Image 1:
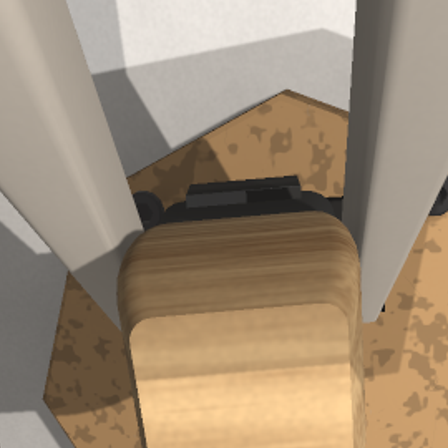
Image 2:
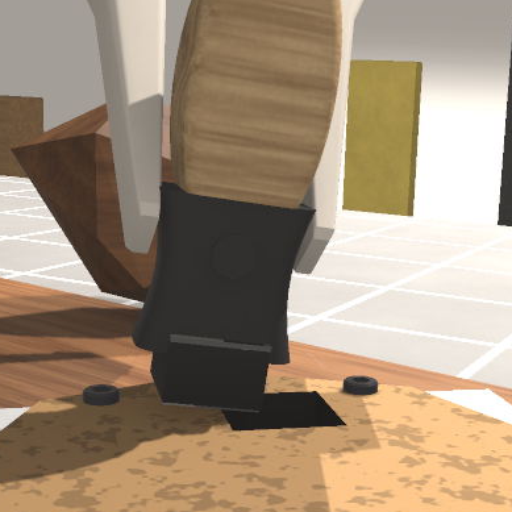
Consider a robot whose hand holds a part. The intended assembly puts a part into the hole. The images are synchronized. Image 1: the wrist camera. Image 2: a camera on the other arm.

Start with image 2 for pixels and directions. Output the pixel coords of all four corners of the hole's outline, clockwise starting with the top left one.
[212, 395], [316, 391], [347, 425], [232, 431]

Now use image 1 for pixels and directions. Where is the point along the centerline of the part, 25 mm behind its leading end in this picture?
[248, 275]

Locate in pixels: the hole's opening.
[325, 257]

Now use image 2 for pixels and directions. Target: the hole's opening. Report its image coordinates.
[277, 409]

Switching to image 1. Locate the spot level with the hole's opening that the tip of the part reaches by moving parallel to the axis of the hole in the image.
[250, 231]

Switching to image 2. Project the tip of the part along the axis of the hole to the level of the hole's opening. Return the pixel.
[202, 403]

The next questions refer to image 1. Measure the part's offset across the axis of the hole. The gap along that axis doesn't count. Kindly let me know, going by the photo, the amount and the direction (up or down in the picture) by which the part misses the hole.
Up, 3.8 mm

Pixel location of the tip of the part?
[248, 233]

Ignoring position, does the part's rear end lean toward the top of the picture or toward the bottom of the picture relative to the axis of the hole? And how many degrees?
1 degree up

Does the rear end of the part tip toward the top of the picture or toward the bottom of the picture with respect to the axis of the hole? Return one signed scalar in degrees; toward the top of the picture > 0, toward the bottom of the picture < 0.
+1

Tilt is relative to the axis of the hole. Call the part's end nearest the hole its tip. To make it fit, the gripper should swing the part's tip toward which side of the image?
Right

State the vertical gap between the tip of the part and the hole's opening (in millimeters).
1.6

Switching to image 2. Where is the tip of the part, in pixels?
[203, 394]

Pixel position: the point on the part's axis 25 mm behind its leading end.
[227, 241]

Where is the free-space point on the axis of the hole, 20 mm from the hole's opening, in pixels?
[282, 286]
